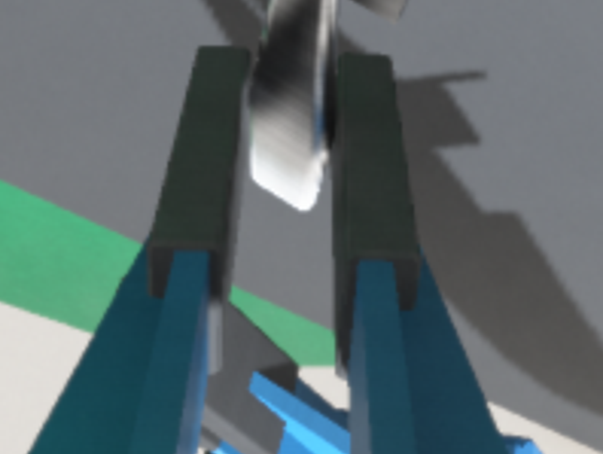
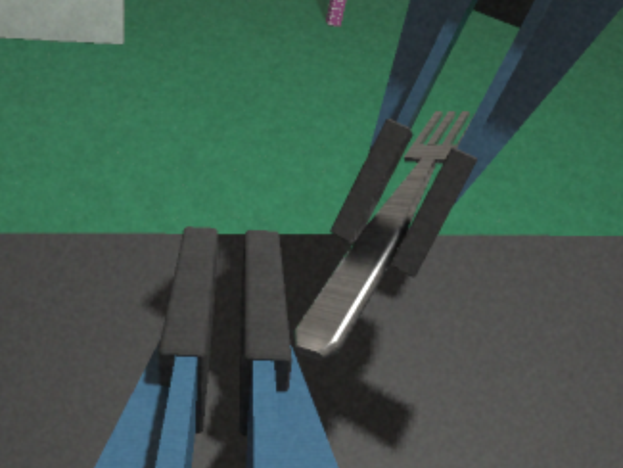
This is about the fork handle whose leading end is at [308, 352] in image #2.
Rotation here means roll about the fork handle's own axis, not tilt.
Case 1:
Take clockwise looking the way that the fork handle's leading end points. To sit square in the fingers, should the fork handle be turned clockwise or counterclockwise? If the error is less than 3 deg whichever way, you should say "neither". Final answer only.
Counterclockwise
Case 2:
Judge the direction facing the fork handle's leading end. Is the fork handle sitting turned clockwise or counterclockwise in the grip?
Counterclockwise
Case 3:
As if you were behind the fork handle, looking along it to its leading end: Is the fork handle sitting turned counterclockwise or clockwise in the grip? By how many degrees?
29 deg clockwise
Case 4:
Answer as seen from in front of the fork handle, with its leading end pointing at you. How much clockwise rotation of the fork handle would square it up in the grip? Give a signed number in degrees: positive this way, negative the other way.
+29
